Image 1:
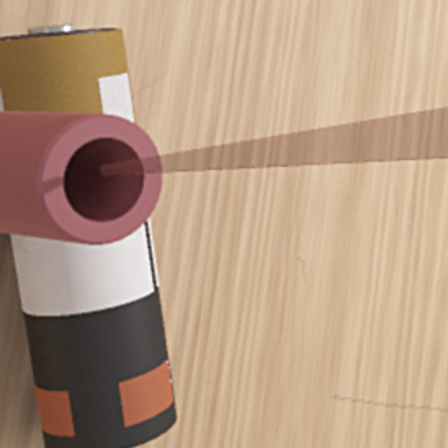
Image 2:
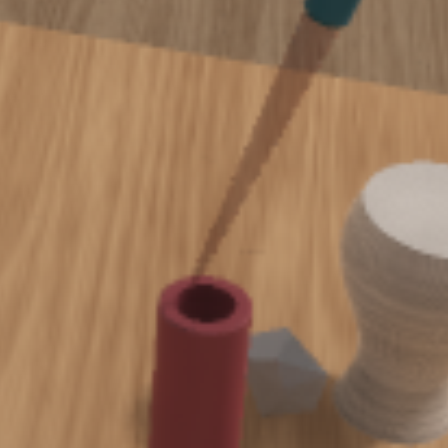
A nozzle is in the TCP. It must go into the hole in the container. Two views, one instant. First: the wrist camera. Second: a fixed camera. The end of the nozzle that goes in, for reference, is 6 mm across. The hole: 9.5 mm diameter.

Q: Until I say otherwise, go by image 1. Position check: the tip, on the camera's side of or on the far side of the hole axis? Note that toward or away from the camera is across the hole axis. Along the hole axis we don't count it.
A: camera's side
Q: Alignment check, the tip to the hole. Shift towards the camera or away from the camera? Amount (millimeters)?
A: away, 2 mm
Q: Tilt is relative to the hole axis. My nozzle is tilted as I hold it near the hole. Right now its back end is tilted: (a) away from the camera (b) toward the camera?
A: a
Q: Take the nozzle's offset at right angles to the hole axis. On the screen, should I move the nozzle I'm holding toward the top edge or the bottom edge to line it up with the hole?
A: bottom
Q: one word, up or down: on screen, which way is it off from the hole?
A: up
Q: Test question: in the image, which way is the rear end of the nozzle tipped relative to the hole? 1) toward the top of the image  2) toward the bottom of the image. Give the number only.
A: 1
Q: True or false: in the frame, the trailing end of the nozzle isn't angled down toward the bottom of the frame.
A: True
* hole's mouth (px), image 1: (105, 179)
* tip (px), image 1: (104, 170)
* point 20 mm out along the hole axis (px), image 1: (216, 189)
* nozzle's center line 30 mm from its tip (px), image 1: (356, 142)
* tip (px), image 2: (193, 282)
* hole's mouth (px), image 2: (205, 303)
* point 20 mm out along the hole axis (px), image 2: (213, 200)
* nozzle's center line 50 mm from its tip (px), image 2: (328, 7)
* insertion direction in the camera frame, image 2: [-0.04, 0.78, 0.62]
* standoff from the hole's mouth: 3 mm
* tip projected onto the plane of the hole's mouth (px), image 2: (191, 298)
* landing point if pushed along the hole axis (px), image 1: (88, 168)
